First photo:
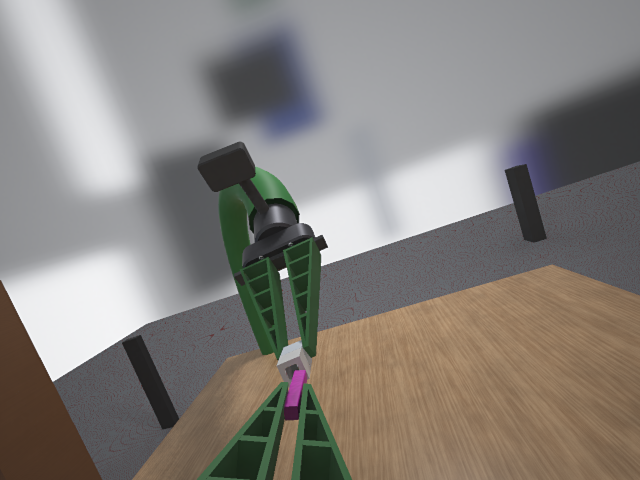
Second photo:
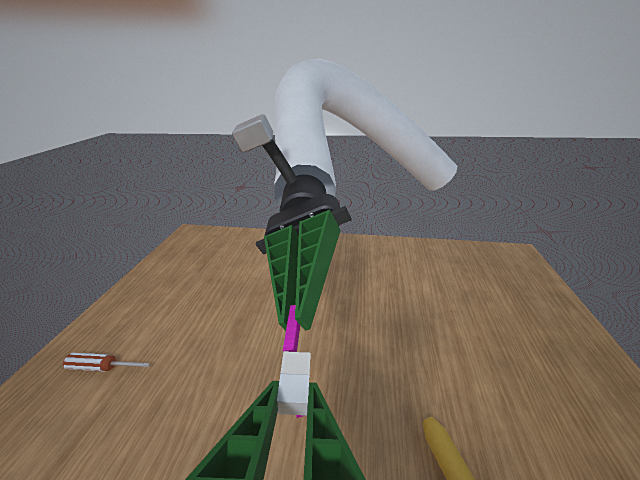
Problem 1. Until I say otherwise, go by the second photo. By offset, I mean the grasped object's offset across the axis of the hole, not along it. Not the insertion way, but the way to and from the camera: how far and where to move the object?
2.3 mm closer to the camera
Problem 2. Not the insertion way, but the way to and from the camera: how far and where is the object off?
2.3 mm too far from the camera
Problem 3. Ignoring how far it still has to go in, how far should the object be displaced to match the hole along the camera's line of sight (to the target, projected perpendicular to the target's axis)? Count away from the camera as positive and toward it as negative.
-2.3 mm
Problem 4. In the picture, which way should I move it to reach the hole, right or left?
right
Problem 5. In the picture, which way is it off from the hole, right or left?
left
